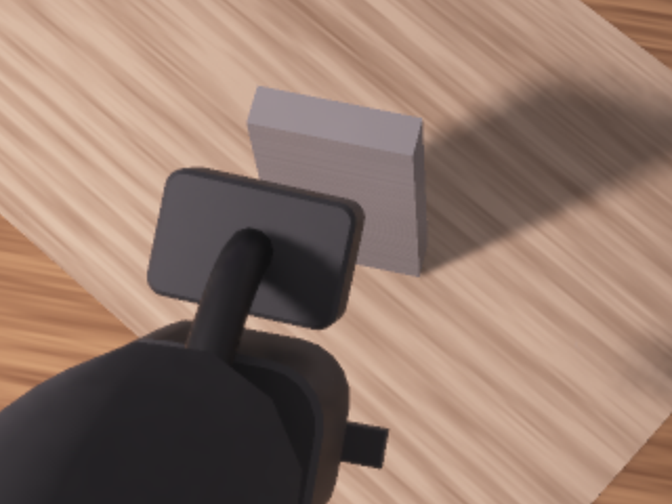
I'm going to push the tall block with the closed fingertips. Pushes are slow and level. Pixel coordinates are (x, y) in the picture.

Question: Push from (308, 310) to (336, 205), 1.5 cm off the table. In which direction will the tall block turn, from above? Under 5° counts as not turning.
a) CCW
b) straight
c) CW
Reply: c
